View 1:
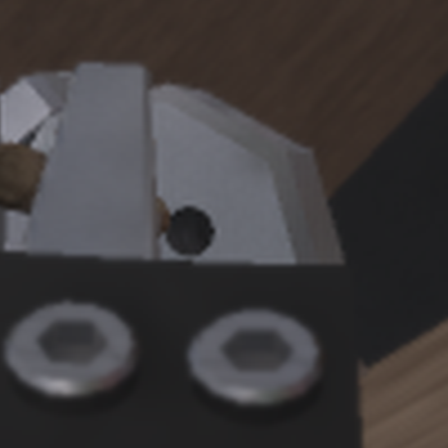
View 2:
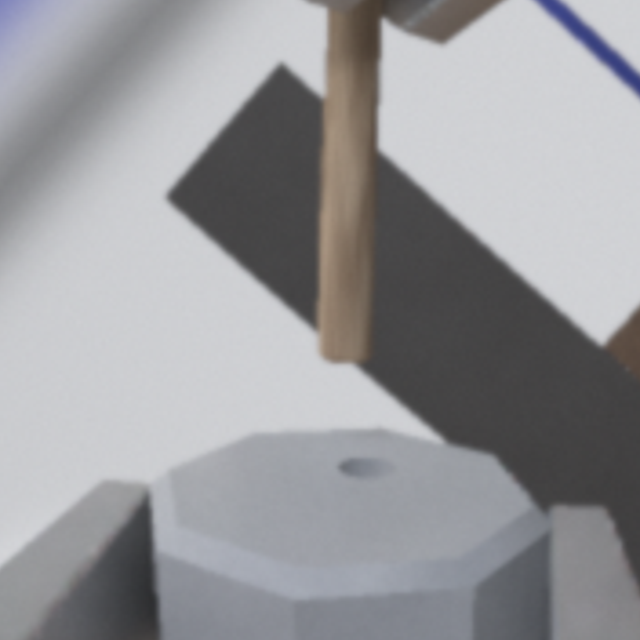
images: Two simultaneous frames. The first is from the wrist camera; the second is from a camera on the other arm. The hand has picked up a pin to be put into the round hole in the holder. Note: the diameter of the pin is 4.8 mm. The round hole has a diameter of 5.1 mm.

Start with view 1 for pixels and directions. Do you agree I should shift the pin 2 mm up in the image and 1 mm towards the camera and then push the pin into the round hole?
Not yet. That move goes the wrong way. Tilt the pin's back end 5° down in the image and 4° away from the camera, pivoting on its tip. Move the pin 2 mm down in the image and 1 mm towards the camera. Then push it straight in.
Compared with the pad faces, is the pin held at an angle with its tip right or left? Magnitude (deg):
right, 10°
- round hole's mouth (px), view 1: (189,231)
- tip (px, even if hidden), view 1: (146,218)
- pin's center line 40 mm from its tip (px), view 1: (20,178)
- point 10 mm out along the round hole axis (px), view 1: (161,234)
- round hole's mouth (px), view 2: (366,467)
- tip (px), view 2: (345,360)
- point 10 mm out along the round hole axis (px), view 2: (368,361)
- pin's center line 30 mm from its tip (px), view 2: (355,16)
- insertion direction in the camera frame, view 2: [-0.06, 0.98, 0.17]
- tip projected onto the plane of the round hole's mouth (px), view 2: (343,466)
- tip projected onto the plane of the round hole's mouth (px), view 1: (175,217)
